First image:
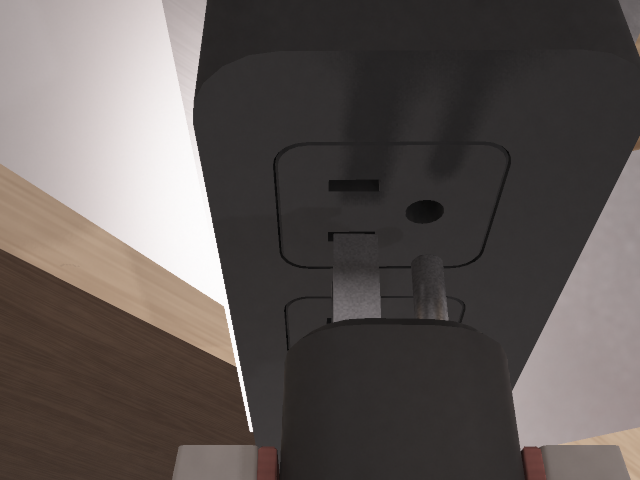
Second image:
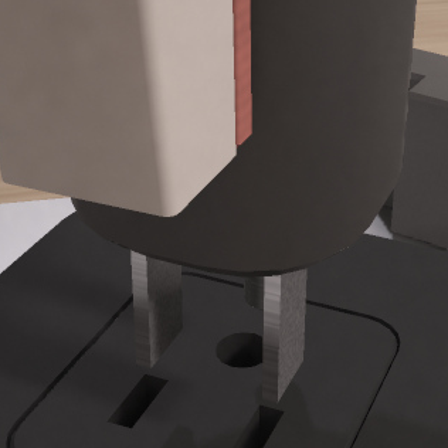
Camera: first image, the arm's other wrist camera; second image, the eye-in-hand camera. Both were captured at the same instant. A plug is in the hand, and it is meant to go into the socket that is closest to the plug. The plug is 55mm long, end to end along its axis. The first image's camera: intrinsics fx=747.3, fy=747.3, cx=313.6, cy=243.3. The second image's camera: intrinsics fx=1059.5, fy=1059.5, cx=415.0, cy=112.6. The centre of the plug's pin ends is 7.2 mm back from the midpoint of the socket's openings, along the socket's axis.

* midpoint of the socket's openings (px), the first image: (386, 212)
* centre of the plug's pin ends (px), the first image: (387, 260)
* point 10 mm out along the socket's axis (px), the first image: (390, 266)
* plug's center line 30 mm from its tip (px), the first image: (396, 455)
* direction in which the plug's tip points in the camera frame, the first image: [0.02, -0.82, 0.58]
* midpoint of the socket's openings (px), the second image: (219, 383)
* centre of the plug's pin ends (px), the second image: (243, 333)
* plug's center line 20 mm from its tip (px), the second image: (245, 157)
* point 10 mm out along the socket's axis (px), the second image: (219, 304)
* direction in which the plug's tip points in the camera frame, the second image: [-0.08, 0.89, 0.45]
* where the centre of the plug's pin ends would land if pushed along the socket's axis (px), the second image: (242, 390)
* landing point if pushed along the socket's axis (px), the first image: (384, 222)
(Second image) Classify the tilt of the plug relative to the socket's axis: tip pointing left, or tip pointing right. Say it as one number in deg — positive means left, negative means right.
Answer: -0.4
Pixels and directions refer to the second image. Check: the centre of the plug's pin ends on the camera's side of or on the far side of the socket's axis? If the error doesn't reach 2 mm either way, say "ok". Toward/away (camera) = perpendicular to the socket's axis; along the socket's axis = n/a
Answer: ok
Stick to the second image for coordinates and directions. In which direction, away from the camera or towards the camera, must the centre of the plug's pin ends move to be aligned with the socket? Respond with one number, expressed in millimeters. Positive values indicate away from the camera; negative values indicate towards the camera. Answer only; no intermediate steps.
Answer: 1.1
